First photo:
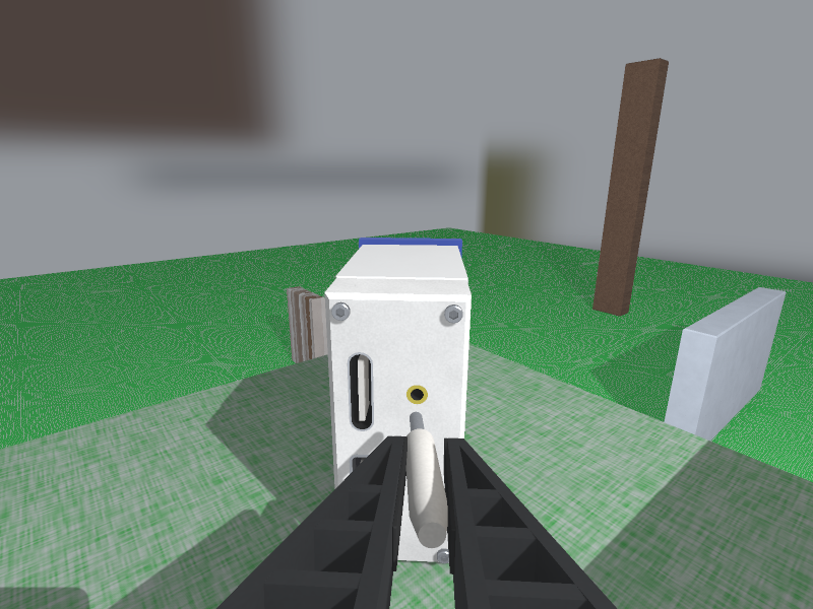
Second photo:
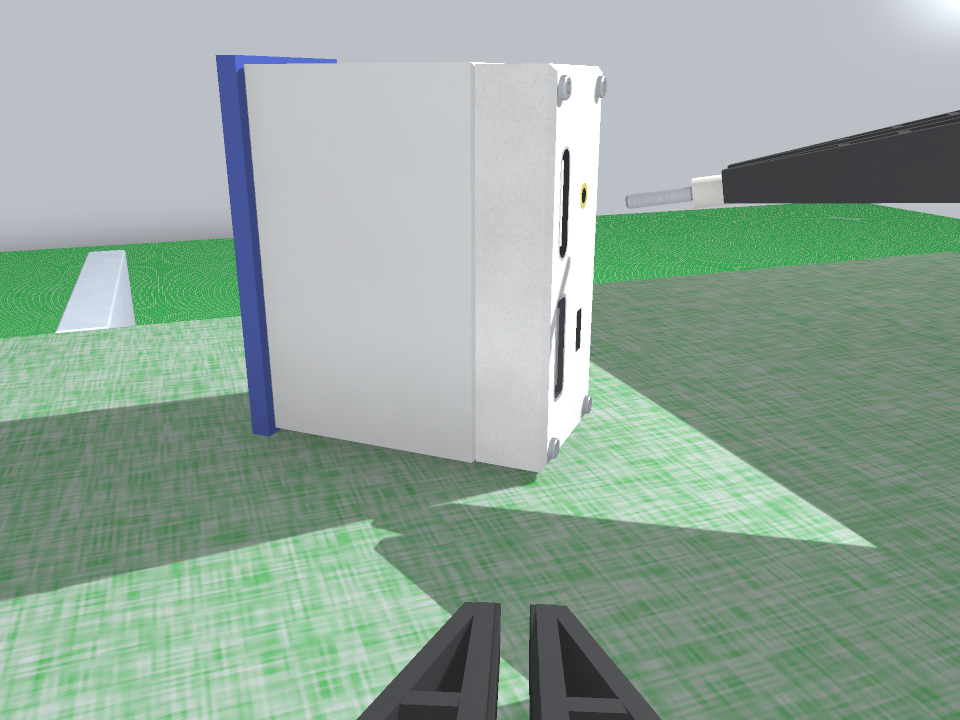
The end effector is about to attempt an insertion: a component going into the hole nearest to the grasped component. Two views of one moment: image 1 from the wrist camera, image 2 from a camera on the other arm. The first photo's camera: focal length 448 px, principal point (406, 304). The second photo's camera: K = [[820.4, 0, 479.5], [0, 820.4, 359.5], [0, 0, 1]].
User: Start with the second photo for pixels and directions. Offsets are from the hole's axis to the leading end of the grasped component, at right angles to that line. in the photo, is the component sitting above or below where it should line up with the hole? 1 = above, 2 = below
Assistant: 2
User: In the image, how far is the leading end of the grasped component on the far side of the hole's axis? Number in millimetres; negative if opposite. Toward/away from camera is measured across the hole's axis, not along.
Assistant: 0
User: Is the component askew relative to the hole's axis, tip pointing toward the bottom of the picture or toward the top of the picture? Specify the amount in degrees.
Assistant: 10 degrees down
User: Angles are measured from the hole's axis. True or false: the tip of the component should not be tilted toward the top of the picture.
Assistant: False
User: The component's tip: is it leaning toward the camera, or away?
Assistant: toward
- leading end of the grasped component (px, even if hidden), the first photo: (415, 417)
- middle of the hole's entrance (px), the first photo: (417, 394)
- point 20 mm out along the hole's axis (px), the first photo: (414, 428)
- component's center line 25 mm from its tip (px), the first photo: (421, 455)
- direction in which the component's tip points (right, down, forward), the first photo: [-0.03, -0.14, 0.99]
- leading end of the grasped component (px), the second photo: (626, 201)
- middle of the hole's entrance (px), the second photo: (583, 195)
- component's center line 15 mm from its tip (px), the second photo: (681, 195)
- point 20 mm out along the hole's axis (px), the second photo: (654, 199)
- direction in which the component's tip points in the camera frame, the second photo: [-0.94, 0.06, 0.33]
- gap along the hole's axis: 12 mm
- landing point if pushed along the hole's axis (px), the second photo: (583, 199)
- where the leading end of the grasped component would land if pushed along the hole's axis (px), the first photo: (416, 397)
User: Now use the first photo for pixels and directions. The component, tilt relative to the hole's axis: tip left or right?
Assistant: left
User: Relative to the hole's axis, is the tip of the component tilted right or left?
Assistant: left
